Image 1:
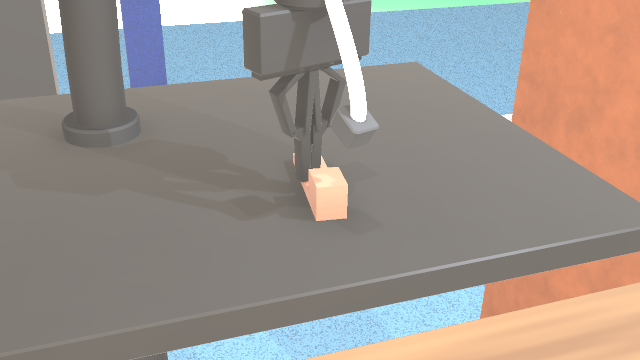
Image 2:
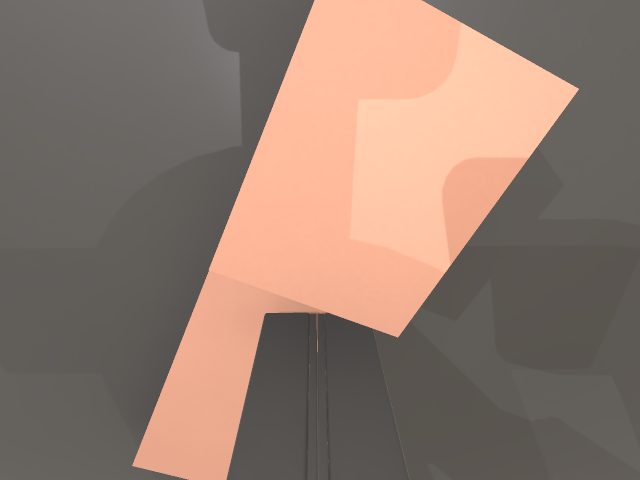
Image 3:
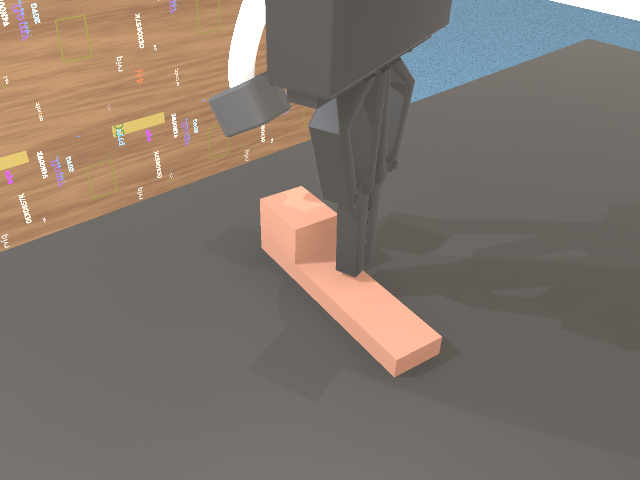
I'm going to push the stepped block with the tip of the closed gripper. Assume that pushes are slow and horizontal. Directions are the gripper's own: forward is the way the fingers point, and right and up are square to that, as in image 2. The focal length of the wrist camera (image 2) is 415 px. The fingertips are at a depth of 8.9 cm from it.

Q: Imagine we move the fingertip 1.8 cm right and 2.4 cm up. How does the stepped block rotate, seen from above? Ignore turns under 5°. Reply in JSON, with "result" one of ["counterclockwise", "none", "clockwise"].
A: {"result": "counterclockwise"}
